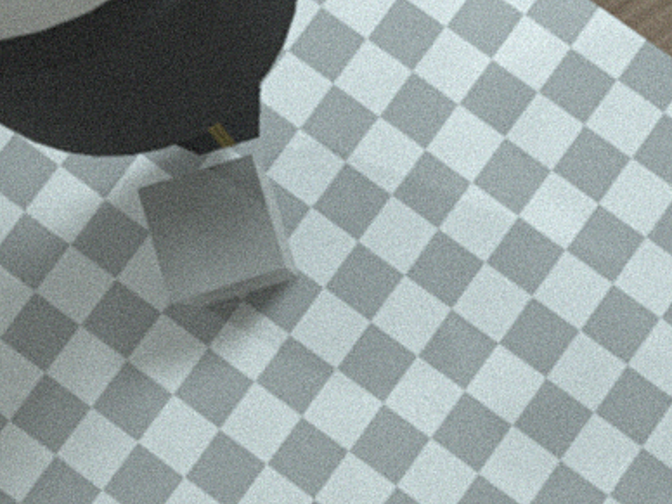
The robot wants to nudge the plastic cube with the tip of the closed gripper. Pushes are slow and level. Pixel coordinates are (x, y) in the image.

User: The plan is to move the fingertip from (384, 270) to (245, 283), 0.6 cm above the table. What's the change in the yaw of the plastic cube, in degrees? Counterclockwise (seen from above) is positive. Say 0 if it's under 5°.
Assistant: -48
